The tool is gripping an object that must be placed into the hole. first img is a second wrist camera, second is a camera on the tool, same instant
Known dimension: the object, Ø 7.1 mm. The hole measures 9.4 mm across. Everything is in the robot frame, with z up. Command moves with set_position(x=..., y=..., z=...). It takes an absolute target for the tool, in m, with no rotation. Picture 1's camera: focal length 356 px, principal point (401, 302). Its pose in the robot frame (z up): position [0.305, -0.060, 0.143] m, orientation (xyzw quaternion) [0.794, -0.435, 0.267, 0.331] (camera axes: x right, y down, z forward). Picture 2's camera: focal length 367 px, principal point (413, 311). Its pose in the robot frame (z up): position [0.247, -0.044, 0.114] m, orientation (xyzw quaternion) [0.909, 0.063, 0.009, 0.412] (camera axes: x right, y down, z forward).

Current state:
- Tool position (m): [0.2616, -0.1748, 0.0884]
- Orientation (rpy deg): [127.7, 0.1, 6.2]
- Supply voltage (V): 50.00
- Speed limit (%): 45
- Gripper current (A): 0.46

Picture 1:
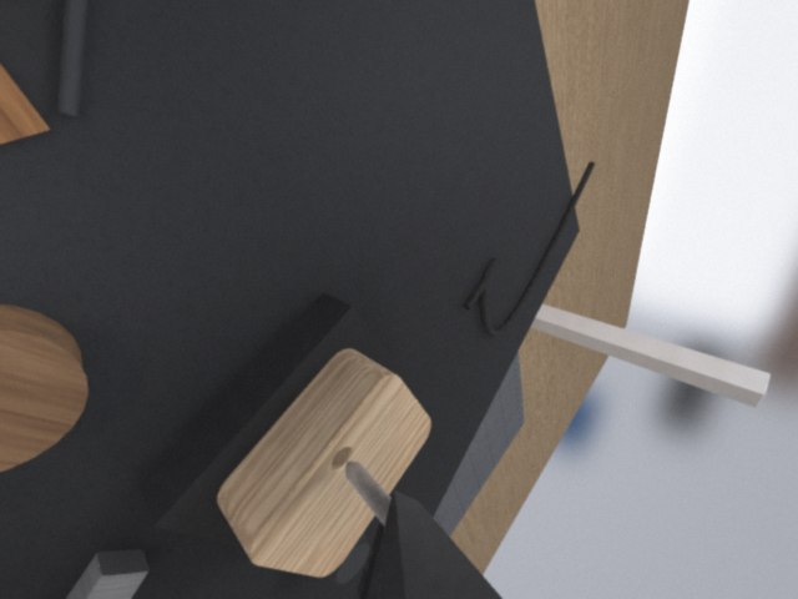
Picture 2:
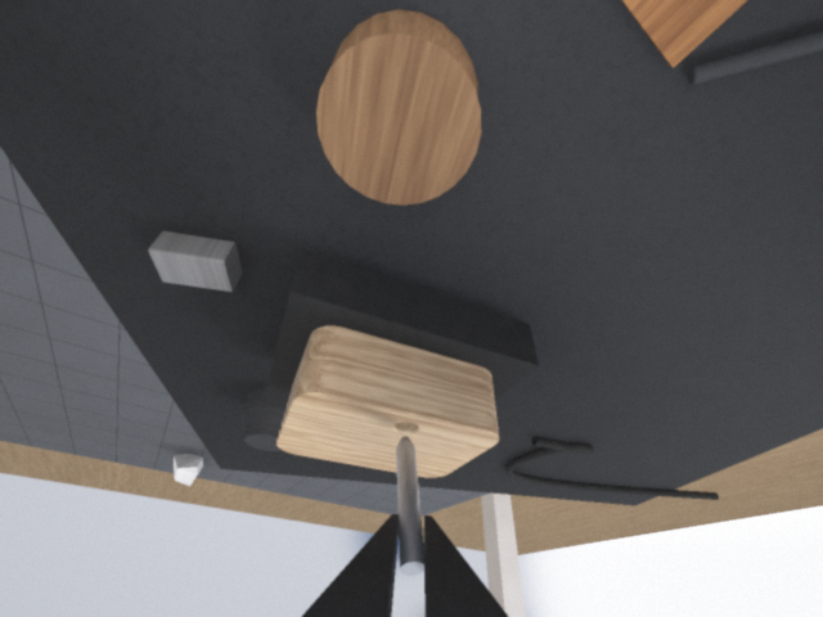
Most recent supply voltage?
50.00 V
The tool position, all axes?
[0.2616, -0.1748, 0.0884]
